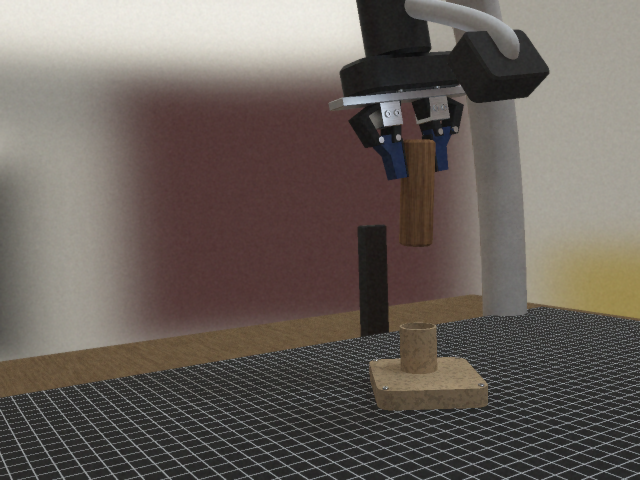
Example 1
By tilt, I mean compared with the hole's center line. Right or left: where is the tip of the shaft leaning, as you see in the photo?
left
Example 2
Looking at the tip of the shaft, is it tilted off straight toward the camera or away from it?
Away
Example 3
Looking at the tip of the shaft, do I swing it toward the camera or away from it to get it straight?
Toward
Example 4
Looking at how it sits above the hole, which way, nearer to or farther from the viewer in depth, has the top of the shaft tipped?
Toward the viewer
